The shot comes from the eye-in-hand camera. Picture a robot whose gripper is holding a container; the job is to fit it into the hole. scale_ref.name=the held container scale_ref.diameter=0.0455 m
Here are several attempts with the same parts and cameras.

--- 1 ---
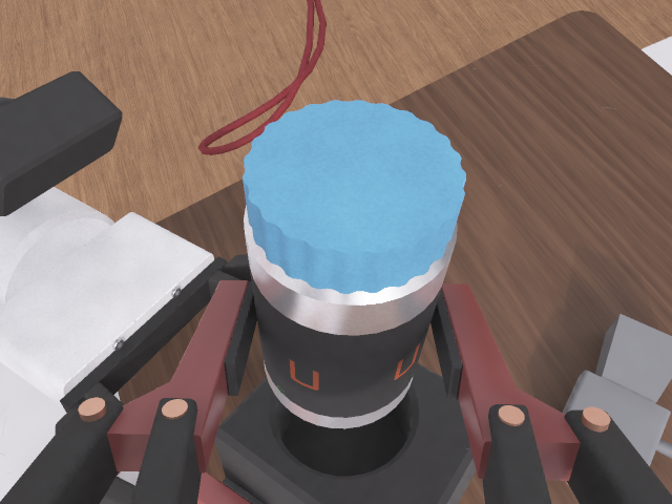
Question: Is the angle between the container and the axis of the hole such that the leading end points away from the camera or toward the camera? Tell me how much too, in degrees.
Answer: 8° away
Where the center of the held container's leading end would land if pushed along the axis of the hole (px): (339,411)

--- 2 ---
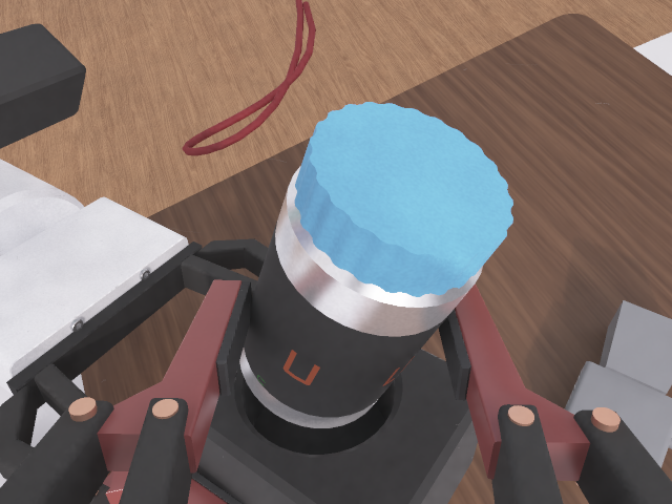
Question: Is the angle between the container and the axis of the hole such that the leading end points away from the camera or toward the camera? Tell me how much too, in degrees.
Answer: 13° away
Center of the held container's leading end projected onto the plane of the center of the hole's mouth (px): (313,376)

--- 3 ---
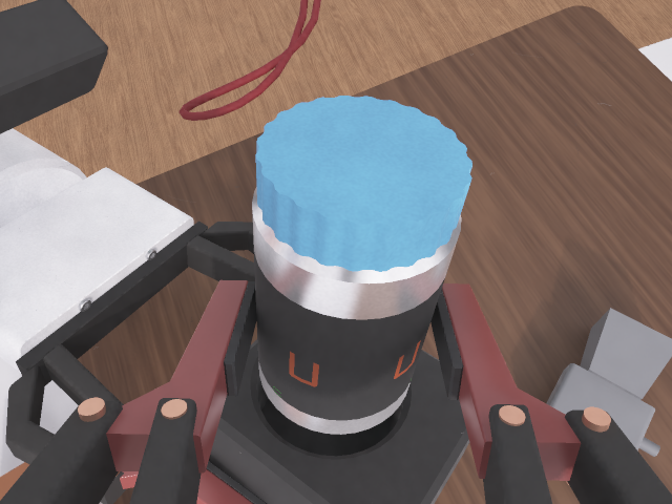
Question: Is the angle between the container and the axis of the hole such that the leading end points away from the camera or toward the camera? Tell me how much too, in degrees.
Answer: 2° away
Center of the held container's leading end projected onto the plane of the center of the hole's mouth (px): (331,390)

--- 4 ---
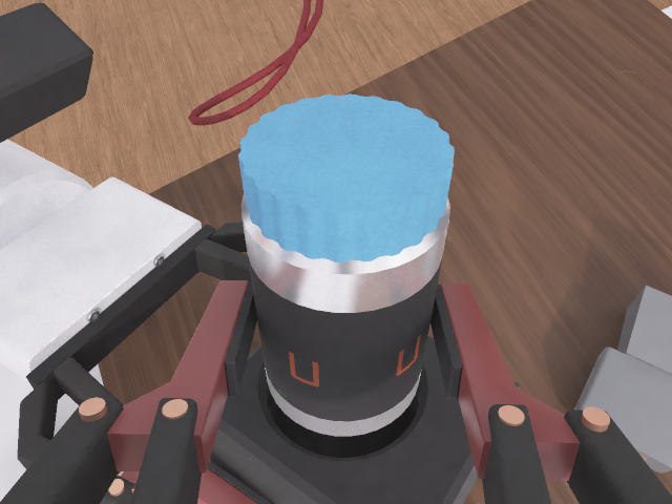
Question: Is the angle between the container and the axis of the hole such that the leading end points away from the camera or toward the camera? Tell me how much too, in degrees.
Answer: 0°
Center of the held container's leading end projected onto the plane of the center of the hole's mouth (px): (342,379)
